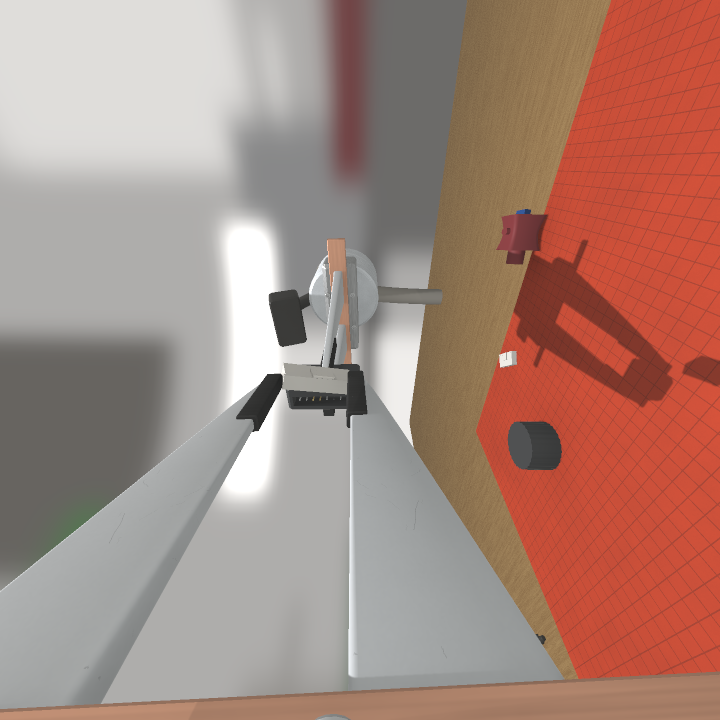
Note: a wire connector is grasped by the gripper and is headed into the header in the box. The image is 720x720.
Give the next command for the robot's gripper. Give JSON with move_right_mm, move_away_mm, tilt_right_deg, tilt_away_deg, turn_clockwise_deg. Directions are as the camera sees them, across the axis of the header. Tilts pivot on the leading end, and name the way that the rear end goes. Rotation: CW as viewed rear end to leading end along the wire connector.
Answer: {"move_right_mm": 7.7, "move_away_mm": 24.0, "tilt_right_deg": -15, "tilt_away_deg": 16, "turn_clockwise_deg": -16}
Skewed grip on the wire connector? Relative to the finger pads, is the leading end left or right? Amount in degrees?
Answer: left, 16°
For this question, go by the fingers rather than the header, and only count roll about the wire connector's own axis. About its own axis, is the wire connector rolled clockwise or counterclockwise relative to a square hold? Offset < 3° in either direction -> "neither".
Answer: clockwise
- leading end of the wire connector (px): (316,371)
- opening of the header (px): (323,401)
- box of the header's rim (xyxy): [292, 396, 353, 406]
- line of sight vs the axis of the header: 40°
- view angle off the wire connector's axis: 23°
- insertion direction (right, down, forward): [0.02, -0.52, 0.86]
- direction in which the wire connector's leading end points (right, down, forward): [-0.30, -0.32, 0.90]
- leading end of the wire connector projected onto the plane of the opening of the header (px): (317,366)
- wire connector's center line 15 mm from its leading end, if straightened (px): (311,388)
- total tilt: 22°
